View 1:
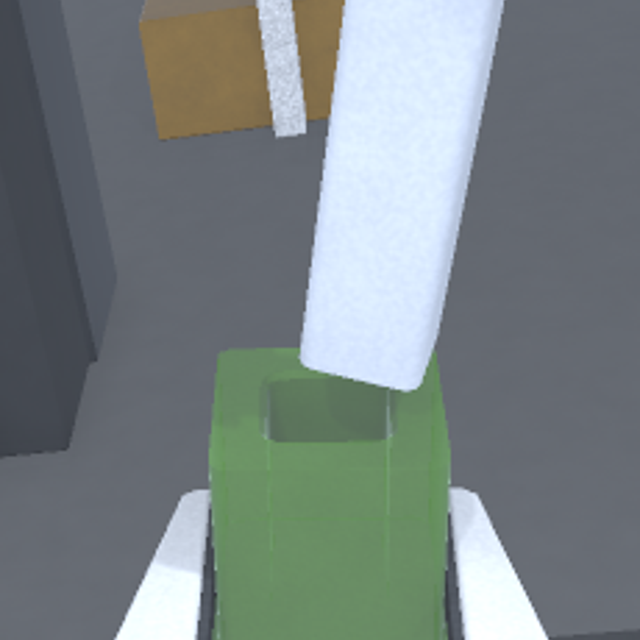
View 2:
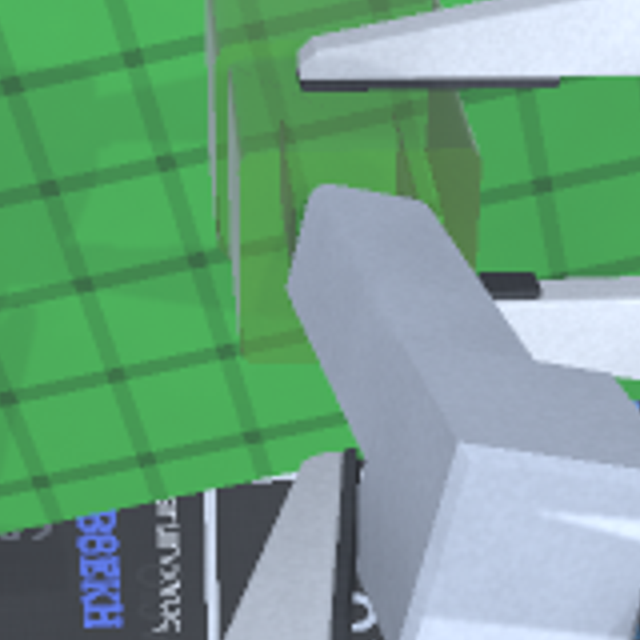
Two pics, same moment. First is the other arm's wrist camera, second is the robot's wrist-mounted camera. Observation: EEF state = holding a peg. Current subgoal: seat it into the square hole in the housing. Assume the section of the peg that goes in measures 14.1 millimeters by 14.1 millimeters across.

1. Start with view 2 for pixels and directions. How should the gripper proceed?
Tilt the peg's tail end 7° to the left and 6° away from the viewer, pivoting on its tip. Roll it 14° anticlockwise, as seen from its tail end. Shift the peg 5.0 mm away from the viewer. Then push it straight in.
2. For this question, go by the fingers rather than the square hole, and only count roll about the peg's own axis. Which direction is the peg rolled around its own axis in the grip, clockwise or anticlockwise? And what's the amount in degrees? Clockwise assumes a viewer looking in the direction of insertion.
17° clockwise
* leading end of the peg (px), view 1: (369, 345)
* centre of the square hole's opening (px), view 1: (327, 404)
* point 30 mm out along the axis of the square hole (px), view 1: (326, 166)
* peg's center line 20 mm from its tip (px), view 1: (394, 193)
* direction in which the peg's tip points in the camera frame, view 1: [-0.06, 0.76, 0.65]
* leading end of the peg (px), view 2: (359, 252)
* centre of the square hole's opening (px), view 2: (359, 259)
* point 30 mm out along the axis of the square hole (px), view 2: (388, 397)
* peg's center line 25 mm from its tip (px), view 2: (410, 341)
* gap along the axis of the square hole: 7.5 mm
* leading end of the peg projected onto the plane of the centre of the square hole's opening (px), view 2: (352, 221)
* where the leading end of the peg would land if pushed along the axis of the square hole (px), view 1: (369, 400)
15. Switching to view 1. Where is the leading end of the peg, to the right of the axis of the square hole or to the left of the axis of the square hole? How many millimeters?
4.9 mm right
